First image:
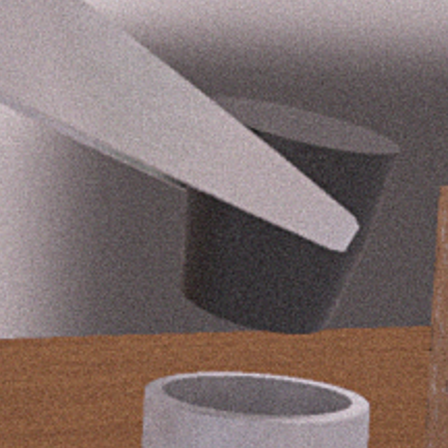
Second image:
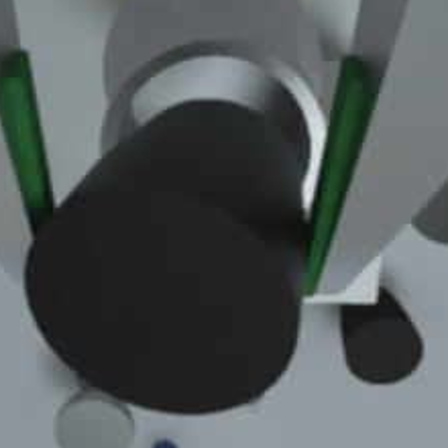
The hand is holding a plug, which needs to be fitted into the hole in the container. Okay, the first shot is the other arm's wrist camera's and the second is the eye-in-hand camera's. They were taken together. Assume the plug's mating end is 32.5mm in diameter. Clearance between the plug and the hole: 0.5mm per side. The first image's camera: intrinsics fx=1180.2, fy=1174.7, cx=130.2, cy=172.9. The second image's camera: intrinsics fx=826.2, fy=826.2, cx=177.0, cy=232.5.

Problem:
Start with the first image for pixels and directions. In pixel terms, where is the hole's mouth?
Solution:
[256, 394]

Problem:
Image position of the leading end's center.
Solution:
[253, 303]

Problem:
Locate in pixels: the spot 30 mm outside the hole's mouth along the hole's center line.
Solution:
[266, 225]

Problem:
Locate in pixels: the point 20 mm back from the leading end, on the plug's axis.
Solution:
[281, 196]

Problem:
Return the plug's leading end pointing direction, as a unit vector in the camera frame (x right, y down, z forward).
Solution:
[-0.22, 0.95, 0.23]

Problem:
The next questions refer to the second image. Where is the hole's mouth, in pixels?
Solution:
[213, 153]

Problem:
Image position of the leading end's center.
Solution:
[214, 178]

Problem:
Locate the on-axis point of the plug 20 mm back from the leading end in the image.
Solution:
[183, 250]

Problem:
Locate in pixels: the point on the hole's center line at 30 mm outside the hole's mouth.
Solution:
[215, 224]

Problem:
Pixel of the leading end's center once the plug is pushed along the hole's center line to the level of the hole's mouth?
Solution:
[213, 145]

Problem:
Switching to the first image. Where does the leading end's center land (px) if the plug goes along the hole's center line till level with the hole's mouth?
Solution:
[248, 393]

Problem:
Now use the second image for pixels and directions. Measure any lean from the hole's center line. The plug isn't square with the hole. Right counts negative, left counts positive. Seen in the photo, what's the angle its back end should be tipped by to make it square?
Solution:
-13°

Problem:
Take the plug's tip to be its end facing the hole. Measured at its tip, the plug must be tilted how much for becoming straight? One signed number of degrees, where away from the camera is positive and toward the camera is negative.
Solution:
+8°

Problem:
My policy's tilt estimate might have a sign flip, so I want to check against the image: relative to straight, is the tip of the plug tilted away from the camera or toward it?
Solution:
The tip is tilted toward the camera.

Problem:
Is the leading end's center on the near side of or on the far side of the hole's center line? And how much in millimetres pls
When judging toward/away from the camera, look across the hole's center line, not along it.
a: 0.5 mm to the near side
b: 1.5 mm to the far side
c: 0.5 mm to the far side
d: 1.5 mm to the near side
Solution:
d

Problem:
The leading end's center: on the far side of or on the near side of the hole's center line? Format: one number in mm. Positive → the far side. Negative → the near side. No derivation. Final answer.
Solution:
-1.5

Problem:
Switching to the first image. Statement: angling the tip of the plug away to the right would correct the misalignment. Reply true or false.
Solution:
true

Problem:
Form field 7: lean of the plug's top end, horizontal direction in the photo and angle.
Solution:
Right, 11°

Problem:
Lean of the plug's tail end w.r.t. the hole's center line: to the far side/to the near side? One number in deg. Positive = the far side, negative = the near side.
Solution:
-11
